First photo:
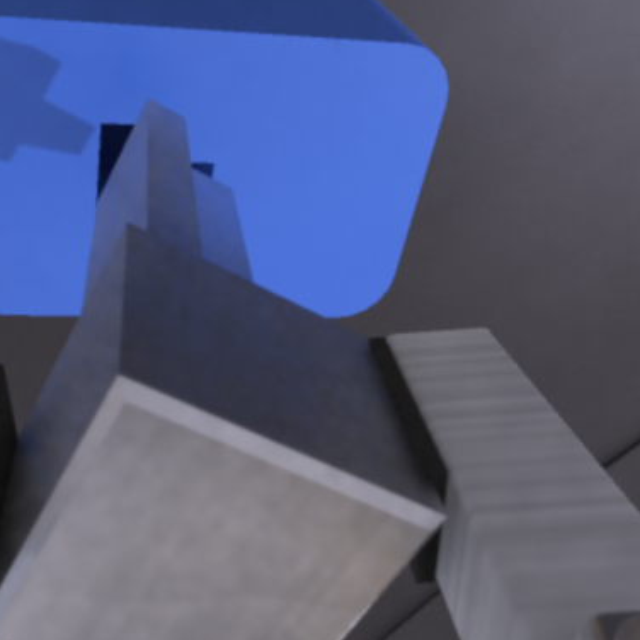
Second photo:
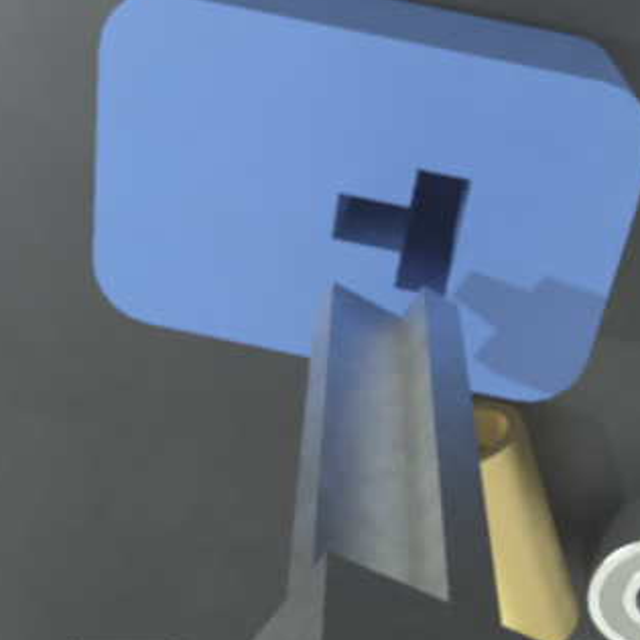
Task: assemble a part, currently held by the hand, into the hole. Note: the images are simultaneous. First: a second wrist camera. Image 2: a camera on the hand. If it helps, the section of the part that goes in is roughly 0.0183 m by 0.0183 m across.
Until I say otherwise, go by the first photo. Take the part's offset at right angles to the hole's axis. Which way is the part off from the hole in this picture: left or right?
right

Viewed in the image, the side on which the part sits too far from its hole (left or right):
Right

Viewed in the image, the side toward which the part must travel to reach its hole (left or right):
Left

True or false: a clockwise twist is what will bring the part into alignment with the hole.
False

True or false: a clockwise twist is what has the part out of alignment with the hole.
True

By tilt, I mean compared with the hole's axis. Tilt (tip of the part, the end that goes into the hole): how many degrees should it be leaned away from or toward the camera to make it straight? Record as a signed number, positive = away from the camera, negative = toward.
-10°

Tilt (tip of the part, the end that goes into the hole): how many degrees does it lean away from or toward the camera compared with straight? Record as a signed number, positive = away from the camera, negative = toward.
10°

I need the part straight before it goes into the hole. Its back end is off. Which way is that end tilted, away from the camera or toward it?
Toward the camera.

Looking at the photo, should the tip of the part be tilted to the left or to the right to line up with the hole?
To the left.

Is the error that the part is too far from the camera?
No

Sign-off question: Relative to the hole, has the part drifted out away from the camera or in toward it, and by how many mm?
In toward the camera, 8.7 mm

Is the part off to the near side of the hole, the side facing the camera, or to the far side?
near
